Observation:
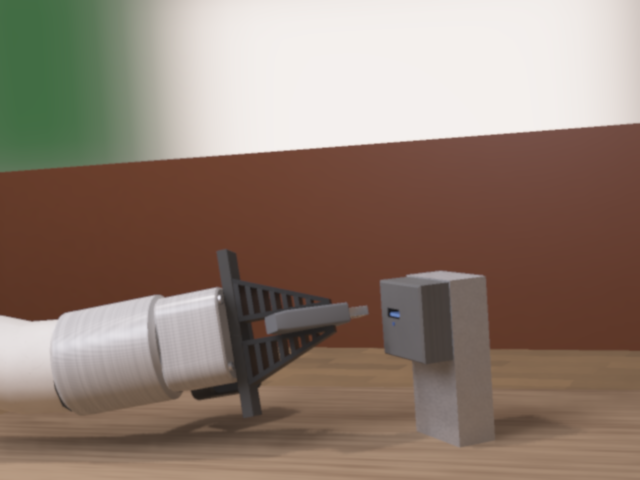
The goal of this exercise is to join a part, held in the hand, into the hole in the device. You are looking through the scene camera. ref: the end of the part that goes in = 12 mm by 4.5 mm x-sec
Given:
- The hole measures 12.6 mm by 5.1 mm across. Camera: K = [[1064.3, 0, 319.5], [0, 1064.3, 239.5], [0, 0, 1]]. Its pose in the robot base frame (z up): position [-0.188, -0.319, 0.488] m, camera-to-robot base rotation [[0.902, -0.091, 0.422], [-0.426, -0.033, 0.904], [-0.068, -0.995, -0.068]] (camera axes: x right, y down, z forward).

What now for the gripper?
Turn the part 14° clockwise, as seen from its tail end. Move the part 3.0 mm toward the bottom of the picture and 14.8 mm to the near side. Then guide it straight in.
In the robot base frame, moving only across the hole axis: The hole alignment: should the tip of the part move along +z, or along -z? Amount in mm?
-z, 0.7 mm
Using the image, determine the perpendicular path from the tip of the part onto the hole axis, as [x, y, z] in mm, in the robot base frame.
[0.0, -15.1, -0.7]
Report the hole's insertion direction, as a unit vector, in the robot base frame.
[1.00, 0.00, 0.00]
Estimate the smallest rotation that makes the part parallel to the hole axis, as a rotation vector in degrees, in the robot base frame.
[0, 0, 0]
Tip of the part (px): (363, 311)
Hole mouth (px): (393, 313)
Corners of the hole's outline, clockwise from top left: (387, 307), (399, 309), (399, 319), (387, 317)
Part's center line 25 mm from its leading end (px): (320, 317)
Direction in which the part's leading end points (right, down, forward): [0.90, -0.09, 0.42]
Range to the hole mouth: 54.9 cm
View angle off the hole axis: 62°
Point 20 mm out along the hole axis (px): (358, 318)
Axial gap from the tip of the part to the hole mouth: 9.6 mm
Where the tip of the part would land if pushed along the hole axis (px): (379, 309)
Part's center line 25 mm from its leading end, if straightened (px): (320, 317)
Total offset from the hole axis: 15.1 mm
